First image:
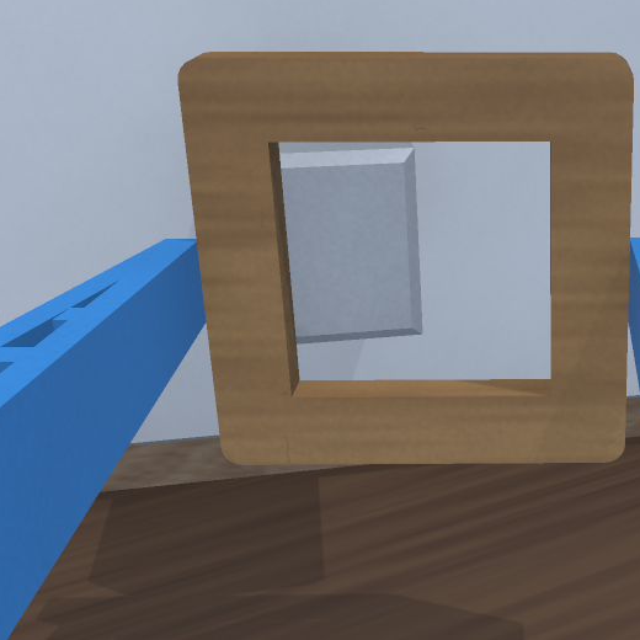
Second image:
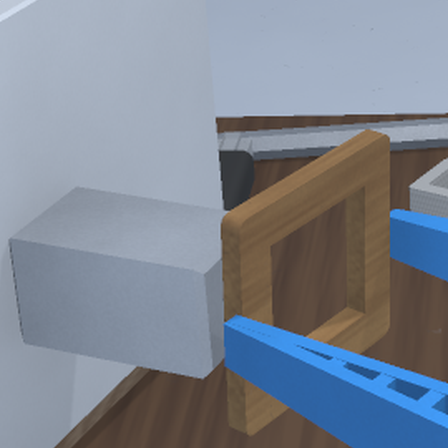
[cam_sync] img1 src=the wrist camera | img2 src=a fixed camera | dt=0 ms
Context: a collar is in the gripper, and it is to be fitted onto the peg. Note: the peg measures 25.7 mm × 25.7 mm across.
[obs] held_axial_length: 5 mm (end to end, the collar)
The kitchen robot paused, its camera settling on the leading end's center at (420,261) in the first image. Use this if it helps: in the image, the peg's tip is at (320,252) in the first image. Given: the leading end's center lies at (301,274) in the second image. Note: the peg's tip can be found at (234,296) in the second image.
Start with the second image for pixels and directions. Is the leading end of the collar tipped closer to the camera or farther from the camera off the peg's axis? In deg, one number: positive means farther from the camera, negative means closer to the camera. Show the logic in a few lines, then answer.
Leading end at (301,274)
10 mm back along its center line: (338,288)
If it were straight, that would be at (343,281)
The difference has a component of 2.8 px closer to the camera
At about 1.85 px/mm, that's 2.8 / 1.85 = 1.5 mm
Its tail end leans asin(1.5 / 10) = 9° that way, so its leading end points farther from the camera
Final answer: +9

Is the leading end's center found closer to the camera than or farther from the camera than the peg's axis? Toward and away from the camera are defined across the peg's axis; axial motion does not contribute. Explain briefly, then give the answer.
The second image: leading end at (301,274), peg at (234,296)
The first image: leading end at (420,261), peg at (320,252)
Let g be the gap along the axis, d the offset away from the second image's camera, and s the offset downward in the second image
s ≈ -7.0 mm
In the second image it looks 13.1 mm out along the axis: 0.9 g + 0.44 d = 13.1
In the first image it looks 11.8 mm across the axis (right is positive): 0.82 d - 0.57 s = 11.8
Solving: g = 9.9 mm, d = 9.5 mm
Final answer: farther

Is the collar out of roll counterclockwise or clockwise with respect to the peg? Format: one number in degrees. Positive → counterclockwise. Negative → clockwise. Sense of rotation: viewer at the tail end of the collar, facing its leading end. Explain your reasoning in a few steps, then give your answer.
Across its leading end, its midline runs from (299,168) to (303,375)
Matched to the peg, that would run from (299,168) to (303,375)
So it's rolled about 0°
Final answer: 0

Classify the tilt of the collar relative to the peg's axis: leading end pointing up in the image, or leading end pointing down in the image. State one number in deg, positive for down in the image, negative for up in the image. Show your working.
Leading end at (301,274)
10 mm back along its center line: (338,288)
If it were straight, that would be at (343,281)
The difference has a component of 7.4 px down in the image
At about 4.76 px/mm, that's 7.4 / 4.76 = 1.6 mm
Its tail end leans asin(1.6 / 10) = 9° that way, so its leading end points up in the image
Final answer: -9

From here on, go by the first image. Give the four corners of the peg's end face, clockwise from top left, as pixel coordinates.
(222,171), (403,162), (411,327), (238,341)

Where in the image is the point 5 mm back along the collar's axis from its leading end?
(415,274)

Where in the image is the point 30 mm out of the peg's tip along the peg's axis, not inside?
(329,325)

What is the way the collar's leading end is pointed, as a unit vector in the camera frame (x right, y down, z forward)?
[-0.02, -0.36, 0.93]

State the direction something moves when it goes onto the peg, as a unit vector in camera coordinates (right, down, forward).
[-0.23, -0.30, 0.93]

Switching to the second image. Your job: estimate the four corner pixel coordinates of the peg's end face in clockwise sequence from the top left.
(204,274), (255,225), (262,317), (213,369)

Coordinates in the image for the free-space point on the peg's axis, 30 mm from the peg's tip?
(363,319)

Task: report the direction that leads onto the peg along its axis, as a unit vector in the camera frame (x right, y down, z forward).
[-0.93, -0.11, 0.35]

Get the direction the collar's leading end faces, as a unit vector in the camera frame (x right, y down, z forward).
[-0.83, -0.23, 0.50]

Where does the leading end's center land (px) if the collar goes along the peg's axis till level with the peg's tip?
(259,267)

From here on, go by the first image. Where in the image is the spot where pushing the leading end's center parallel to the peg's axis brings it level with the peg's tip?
(411,241)
